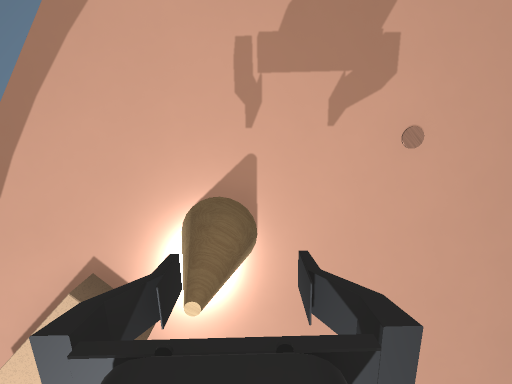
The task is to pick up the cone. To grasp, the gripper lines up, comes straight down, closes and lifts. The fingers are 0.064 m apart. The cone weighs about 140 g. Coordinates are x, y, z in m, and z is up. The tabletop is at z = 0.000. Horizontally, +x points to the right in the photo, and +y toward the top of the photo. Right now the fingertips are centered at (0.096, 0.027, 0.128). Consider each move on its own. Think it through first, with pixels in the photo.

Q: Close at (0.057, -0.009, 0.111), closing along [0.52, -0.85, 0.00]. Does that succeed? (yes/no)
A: Open fingertips: (151, 267) and (209, 341)
Their height above the table: 0.111 m
Way in: clear.
The fingers overlap it by 0.008 m from their tips.
Width at the pads: 0.014 m
Once gripped, the pads press on it about 15° from head-on.
Weight: about 140 g
Center of mass: (214, 247), 0.004 m horizontally from the middle of where it's gripped
The pads can hold that.
Answer: yes

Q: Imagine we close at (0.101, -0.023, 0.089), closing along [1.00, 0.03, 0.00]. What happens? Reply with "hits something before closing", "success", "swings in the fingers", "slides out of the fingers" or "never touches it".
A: Open fingertips: (207, 303) and (293, 300)
Their height above the table: 0.089 m
Way in: a finger hits the cone at (196, 308).
Answer: hits something before closing

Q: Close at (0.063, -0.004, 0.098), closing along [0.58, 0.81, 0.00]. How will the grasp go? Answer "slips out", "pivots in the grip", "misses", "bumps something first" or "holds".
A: Open fingertips: (171, 318) and (220, 251)
Their height above the table: 0.098 m
Way in: clear.
The fingers overlap it by 0.021 m from their tips.
Width at the pads: 0.022 m
Once gripped, the pads press on it about 15° from head-on.
Weight: about 140 g
Center of mass: (214, 247), 0.002 m horizontally from the middle of where it's gripped
The pads can hold that.
Answer: holds

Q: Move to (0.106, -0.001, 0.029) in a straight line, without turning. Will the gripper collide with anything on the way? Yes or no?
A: Path of the gripper's tip: (239, 270) to (255, 240)
Height above the table: 0.128 m to 0.029 m
After 0.033 m, a finger hits the cone at (200, 272).
Answer: Yes

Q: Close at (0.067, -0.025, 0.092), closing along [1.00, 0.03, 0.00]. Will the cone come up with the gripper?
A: Open fingertips: (161, 308) and (248, 306)
Their height above the table: 0.092 m
Way in: clear.
The fingers overlap it by 0.011 m from their tips.
They meet a corner or a slope.
That's too steep for friction to hold.
Answer: No
